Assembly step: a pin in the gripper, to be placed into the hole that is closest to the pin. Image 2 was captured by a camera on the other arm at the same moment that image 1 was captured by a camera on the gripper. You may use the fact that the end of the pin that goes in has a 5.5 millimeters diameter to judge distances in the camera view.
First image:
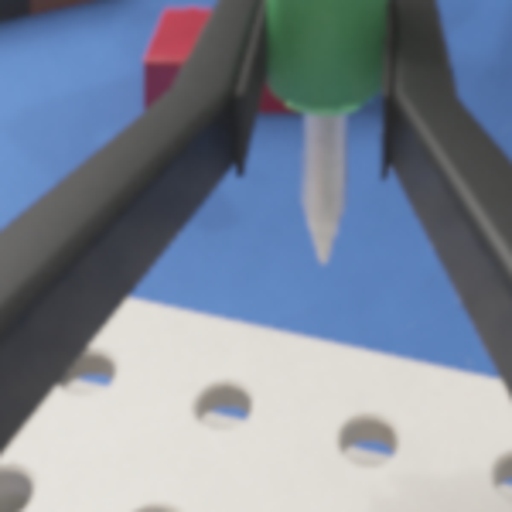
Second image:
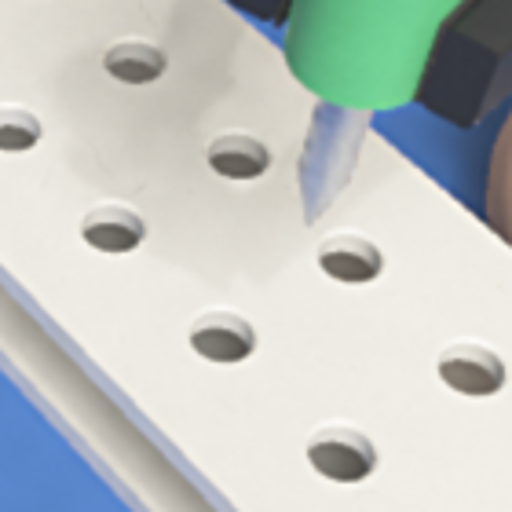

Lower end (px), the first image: (323, 261)
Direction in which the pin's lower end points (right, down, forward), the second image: [0.02, 0.54, 0.84]
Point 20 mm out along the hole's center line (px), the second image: (252, 220)
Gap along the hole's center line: 24 mm
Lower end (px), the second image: (308, 224)
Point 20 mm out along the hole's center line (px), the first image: (373, 296)
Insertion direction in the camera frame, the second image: [0.02, 0.54, 0.84]
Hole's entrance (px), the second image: (223, 333)
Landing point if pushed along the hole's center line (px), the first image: (320, 436)
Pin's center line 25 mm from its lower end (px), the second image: (361, 47)
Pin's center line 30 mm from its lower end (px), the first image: (327, 33)
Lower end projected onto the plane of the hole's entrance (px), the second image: (267, 363)
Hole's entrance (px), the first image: (369, 439)
